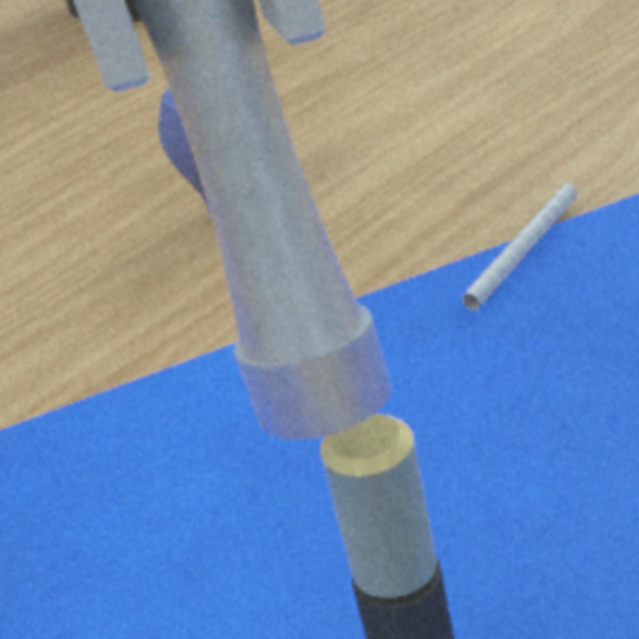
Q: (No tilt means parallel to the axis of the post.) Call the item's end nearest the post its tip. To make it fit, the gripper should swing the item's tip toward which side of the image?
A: Left

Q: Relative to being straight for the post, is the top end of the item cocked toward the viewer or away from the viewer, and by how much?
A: Away from the viewer, 11°

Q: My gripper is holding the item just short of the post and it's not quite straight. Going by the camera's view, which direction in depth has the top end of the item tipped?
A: Away from the camera

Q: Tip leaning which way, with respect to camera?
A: Toward the camera.

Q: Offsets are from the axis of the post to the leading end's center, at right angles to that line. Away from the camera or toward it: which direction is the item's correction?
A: Away from the camera.

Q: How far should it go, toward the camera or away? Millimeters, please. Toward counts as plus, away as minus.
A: -2 mm

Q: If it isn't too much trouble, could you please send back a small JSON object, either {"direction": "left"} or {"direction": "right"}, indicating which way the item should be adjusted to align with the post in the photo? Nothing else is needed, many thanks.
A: {"direction": "right"}

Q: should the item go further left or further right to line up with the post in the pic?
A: further right

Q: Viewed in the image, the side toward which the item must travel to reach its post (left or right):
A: Right
